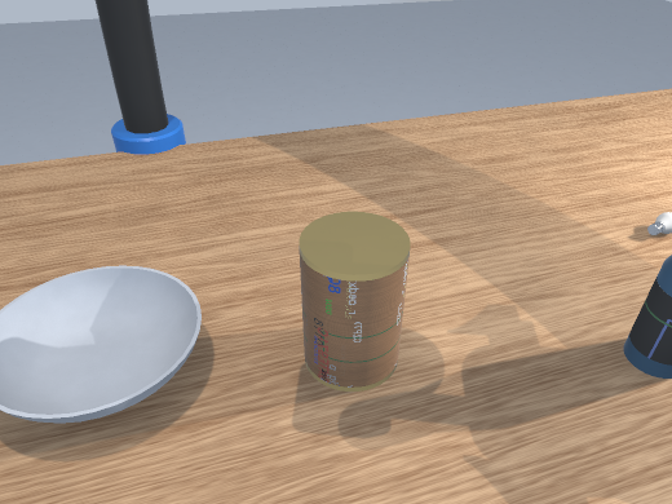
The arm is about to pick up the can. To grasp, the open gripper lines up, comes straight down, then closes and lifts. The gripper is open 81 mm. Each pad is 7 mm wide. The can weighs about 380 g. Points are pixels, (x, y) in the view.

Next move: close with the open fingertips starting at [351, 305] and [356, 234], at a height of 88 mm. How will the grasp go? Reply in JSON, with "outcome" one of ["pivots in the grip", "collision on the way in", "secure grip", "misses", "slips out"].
{"outcome": "secure grip"}
